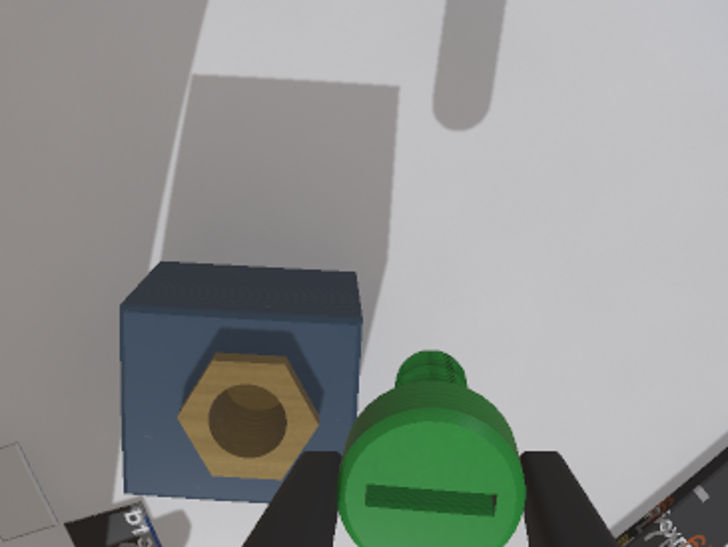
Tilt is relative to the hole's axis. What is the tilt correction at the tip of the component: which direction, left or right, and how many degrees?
Left, 6.2°
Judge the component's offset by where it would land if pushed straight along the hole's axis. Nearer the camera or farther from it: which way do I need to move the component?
Farther from it.
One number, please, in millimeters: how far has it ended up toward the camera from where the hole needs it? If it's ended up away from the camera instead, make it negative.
+6.1 mm
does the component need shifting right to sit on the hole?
no
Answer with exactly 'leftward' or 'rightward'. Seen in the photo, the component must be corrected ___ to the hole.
leftward
